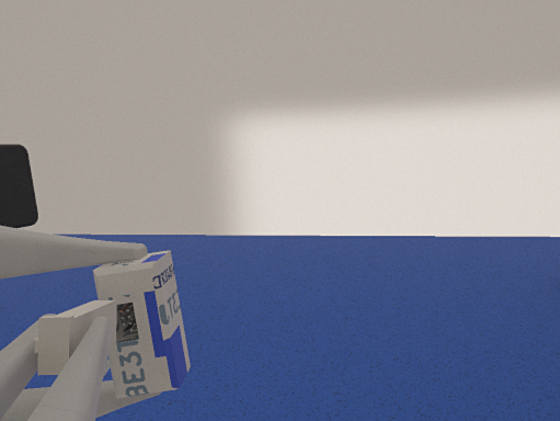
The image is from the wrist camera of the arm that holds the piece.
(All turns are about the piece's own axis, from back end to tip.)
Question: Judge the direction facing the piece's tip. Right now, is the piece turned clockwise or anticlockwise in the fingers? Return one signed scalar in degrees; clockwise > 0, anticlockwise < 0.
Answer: 5

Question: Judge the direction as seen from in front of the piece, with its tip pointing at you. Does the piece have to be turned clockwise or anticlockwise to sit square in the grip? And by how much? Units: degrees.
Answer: 5° anticlockwise

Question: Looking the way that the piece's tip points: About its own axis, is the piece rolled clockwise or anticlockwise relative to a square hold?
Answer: Anticlockwise
